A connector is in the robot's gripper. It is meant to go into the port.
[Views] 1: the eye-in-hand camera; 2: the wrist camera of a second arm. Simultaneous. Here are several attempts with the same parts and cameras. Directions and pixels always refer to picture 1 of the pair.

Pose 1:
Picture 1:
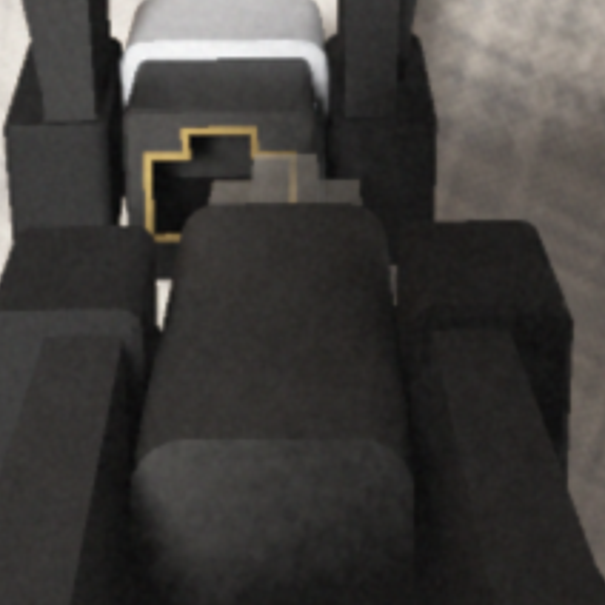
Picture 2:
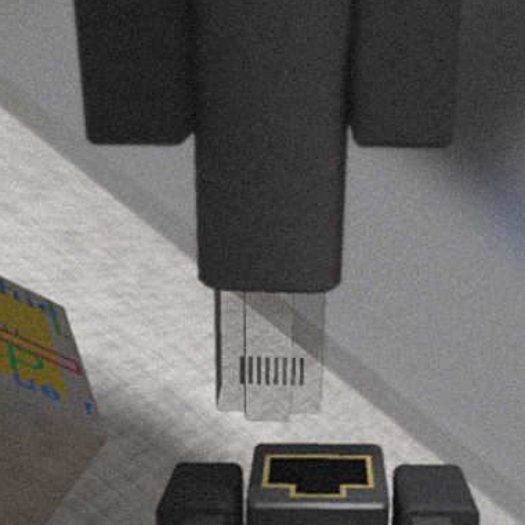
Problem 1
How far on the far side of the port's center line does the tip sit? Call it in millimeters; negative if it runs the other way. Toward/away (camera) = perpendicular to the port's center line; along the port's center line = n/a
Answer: -1.8
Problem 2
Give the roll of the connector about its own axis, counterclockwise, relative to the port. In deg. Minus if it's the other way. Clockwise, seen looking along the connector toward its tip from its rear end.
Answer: 0.0
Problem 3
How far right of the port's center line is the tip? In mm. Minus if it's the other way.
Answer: 5.5
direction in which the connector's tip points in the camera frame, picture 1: [0.01, -0.27, 0.96]

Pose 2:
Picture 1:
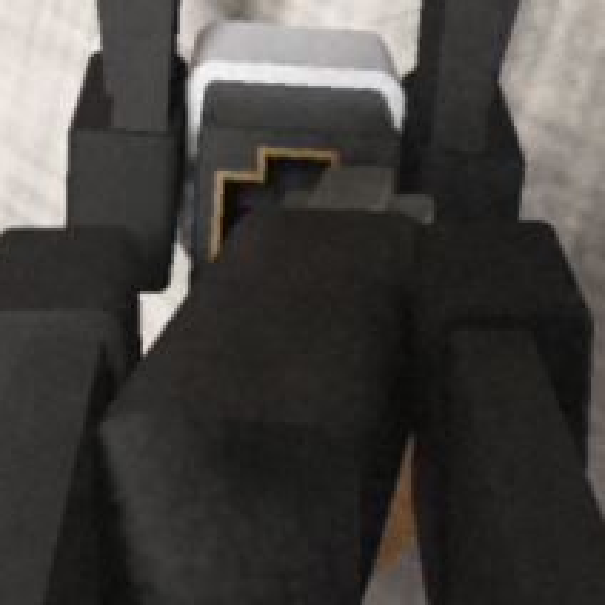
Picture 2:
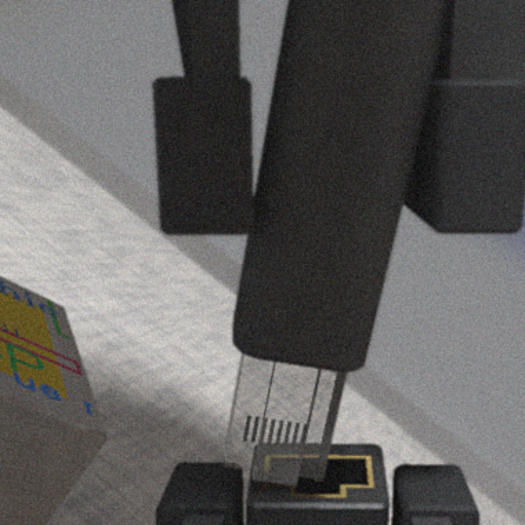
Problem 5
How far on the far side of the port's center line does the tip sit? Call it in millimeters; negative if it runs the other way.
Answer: 1.0
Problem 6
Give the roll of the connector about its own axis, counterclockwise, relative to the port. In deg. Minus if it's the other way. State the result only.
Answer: 4.7
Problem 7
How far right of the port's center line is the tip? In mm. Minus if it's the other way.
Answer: 5.3
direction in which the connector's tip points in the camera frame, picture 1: [0.18, -0.23, 0.96]

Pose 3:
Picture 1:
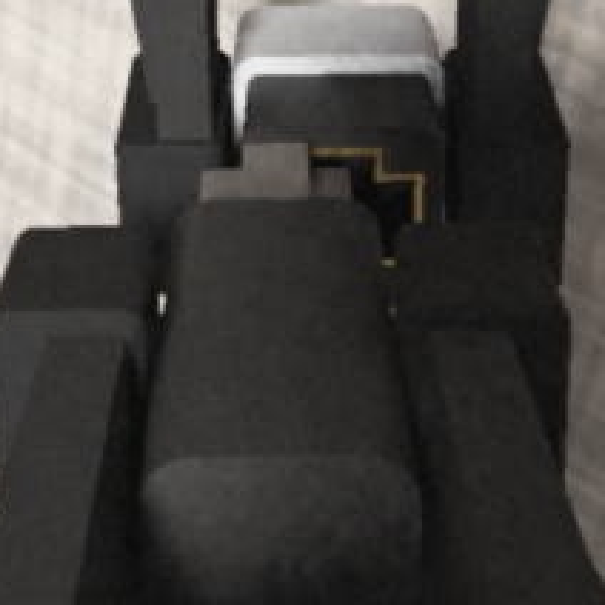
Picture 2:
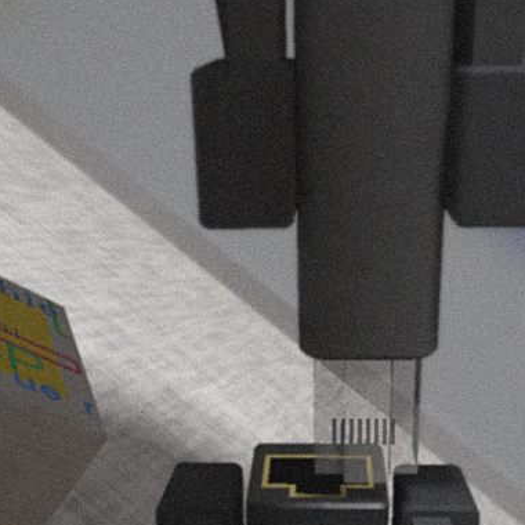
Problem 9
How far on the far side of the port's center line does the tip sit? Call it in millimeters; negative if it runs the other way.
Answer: -2.1
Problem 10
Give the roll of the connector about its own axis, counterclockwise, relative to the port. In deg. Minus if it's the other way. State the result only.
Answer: 0.0
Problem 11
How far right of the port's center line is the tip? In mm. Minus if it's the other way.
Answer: -5.4
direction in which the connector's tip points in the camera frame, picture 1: [-0.01, -0.30, 0.95]
